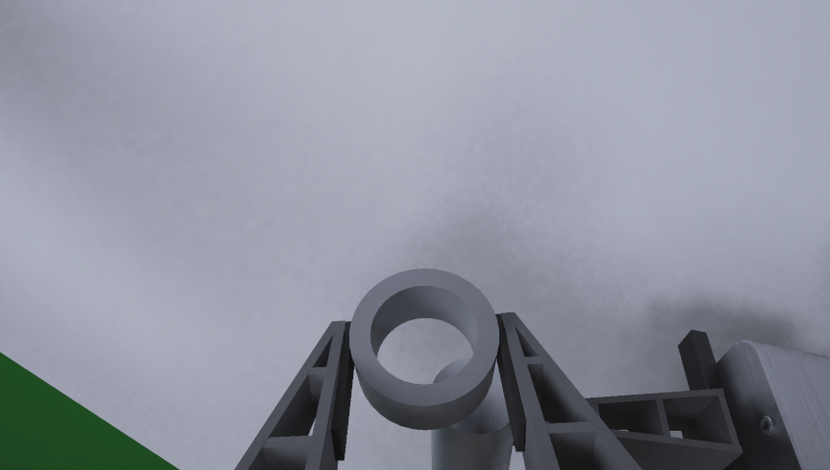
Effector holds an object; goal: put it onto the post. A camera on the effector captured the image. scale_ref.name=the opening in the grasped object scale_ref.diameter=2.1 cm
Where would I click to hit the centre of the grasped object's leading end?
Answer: (425, 362)
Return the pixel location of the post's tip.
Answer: (475, 394)
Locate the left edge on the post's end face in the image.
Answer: (431, 392)
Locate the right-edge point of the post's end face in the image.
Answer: (519, 395)
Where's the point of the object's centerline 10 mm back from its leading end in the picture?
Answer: (424, 342)
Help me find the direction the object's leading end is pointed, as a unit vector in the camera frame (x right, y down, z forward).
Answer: [0.03, 0.57, 0.82]
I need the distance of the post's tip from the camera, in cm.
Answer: 14.5 cm
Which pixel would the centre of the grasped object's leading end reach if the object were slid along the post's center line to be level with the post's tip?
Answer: (425, 387)
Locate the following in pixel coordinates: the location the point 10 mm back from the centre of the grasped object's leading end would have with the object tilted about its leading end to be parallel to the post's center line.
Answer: (424, 332)
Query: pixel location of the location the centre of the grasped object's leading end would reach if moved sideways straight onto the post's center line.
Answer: (477, 368)
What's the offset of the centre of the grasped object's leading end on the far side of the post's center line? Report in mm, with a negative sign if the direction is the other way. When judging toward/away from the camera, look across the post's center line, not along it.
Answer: 1.1
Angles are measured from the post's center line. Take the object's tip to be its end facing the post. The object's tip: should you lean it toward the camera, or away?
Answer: toward
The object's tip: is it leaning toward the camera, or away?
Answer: away
